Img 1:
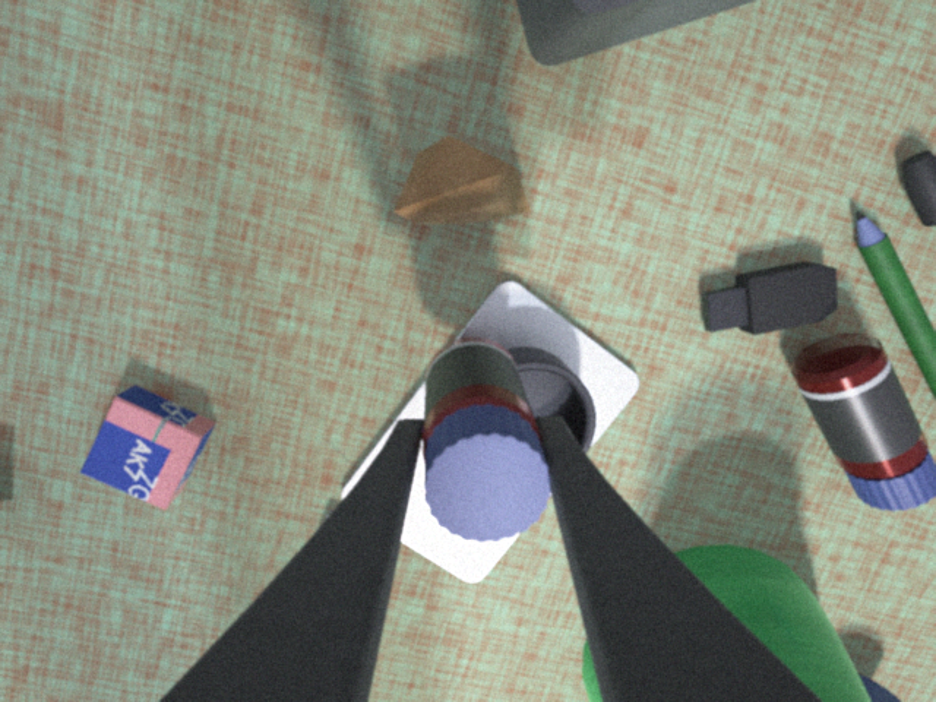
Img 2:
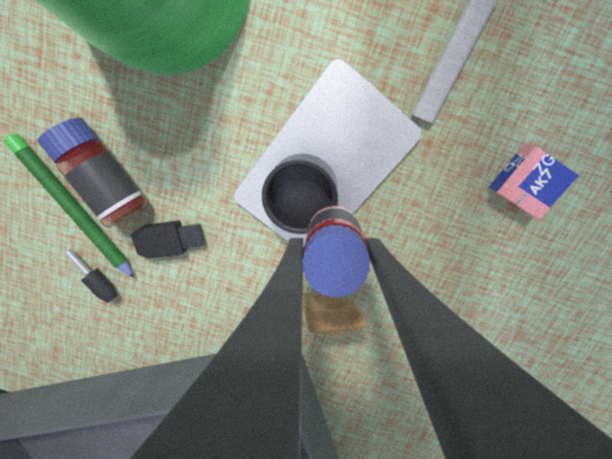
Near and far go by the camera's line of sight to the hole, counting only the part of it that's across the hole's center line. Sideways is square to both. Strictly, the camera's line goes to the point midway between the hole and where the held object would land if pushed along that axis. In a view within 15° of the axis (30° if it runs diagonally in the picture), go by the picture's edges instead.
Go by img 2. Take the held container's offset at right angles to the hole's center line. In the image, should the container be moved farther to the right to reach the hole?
No
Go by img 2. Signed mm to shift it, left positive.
19 mm
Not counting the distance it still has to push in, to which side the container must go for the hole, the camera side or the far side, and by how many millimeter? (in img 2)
To the camera side, 12 mm.
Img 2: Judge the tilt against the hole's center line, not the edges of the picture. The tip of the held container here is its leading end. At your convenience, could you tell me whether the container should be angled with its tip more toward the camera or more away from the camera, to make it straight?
Toward
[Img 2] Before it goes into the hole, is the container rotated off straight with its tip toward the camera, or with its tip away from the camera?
It's rotated with its tip away from the camera.
